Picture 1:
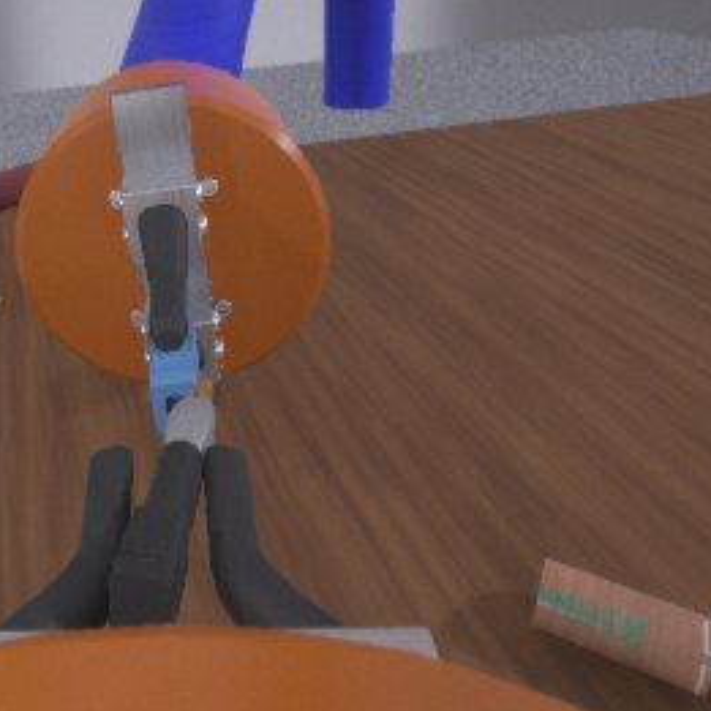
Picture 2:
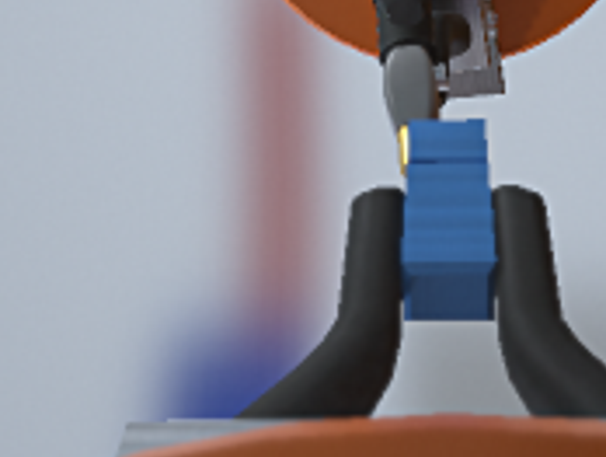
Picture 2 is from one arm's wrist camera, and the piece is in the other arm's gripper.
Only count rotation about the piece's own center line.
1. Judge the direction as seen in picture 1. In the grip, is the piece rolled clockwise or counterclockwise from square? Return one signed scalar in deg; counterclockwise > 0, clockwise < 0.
0
